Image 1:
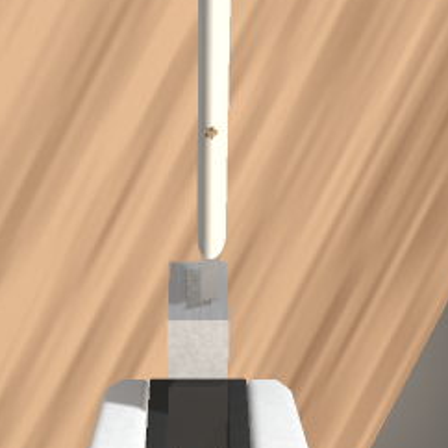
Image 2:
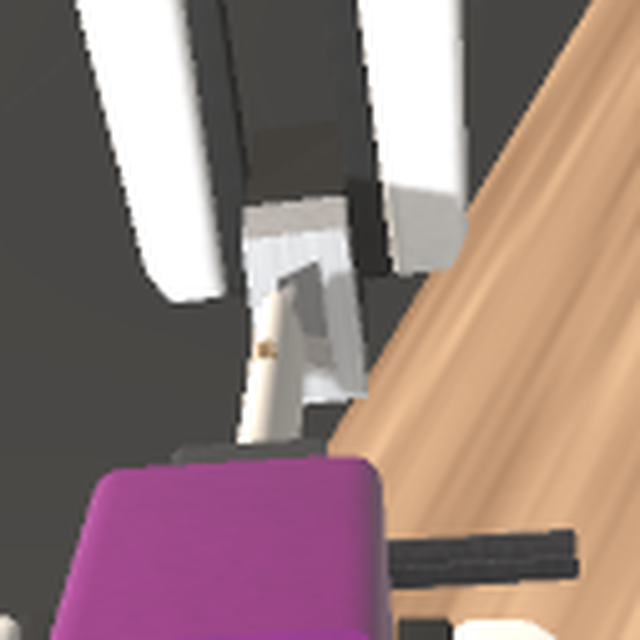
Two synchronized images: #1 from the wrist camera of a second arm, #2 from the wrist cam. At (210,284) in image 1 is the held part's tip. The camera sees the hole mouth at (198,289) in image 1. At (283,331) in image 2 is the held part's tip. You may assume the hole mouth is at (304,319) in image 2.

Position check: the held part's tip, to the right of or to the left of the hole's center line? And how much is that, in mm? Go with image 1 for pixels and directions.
1 mm right

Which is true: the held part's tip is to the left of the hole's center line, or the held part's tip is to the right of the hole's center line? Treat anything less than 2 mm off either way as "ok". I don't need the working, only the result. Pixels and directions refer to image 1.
ok

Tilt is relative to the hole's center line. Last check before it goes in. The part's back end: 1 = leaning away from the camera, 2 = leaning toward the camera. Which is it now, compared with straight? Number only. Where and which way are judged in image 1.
2

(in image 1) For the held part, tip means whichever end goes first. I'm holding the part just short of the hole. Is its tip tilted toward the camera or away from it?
Away from the camera.

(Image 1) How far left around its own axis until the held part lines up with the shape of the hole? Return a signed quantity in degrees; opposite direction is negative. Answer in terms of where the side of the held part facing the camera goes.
-3

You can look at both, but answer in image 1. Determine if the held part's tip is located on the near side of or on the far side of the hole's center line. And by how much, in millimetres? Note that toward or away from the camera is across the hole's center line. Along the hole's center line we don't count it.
0 mm
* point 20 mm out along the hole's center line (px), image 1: (198,83)
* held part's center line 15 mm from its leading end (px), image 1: (212,139)
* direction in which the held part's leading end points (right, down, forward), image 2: [0.04, -0.13, 0.99]
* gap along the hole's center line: 0 mm
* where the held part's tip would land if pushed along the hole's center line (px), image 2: (283,329)
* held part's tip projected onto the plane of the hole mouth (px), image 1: (210,287)

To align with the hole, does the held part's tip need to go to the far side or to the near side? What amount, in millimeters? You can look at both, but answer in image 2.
1 mm to the near side

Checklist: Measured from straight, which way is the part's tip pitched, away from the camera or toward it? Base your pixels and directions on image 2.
The tip is pitched 4° away from the camera.

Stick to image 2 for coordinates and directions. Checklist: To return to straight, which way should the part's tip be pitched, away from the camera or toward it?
The tip should be pitched 4° toward the camera.
